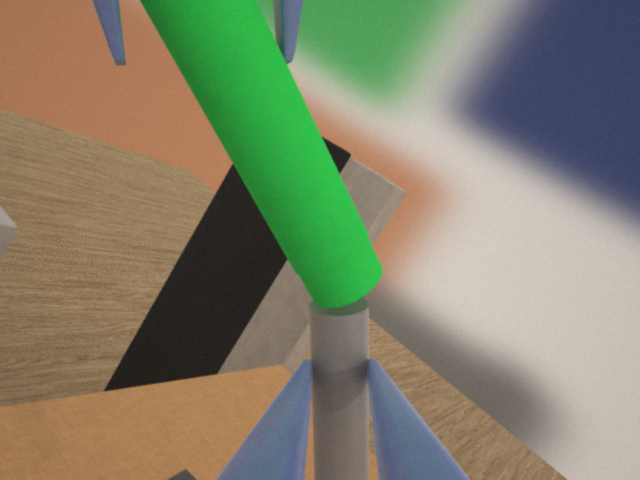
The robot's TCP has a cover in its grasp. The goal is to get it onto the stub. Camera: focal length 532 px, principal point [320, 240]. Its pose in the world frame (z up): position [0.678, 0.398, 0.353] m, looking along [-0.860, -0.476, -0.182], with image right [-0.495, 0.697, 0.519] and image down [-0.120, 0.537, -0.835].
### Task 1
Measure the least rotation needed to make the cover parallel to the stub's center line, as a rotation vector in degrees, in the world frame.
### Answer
[-14, -22, -6]

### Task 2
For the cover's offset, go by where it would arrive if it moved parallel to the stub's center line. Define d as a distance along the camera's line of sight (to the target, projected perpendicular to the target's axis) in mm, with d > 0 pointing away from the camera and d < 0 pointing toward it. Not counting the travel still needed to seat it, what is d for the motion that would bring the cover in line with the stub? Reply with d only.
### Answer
-1.6
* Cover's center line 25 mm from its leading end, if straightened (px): [346, 179]
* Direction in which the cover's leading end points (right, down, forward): [0.43, 0.80, 0.41]

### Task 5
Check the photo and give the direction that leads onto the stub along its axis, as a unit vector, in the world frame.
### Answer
[-0.34, 0.42, -0.84]

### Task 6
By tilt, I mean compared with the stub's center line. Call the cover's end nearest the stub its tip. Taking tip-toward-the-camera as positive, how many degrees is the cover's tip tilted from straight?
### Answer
-13 degrees

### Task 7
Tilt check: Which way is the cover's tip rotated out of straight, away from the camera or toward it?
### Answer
The tip is rotated 13° away from the camera.

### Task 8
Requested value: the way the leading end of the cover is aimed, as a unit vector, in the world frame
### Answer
[-0.66, 0.53, -0.53]
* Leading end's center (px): [347, 283]
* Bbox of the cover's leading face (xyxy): [313, 259, 383, 308]
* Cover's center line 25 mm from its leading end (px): [301, 195]

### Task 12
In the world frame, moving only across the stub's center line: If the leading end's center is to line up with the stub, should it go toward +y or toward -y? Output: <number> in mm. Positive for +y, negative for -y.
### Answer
-0.6

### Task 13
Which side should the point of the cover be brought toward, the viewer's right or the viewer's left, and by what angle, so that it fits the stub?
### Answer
The viewer's left, 23°

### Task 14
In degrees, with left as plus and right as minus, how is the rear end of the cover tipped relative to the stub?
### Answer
+23°
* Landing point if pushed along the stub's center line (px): [347, 301]
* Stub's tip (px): [338, 304]
